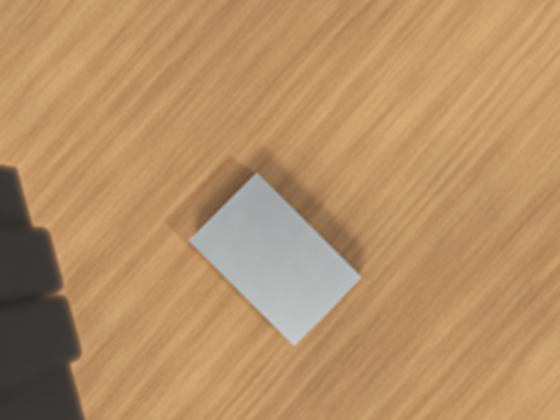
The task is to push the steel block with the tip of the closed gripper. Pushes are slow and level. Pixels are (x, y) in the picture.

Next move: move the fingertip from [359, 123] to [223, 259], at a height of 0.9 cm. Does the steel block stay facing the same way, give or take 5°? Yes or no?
No
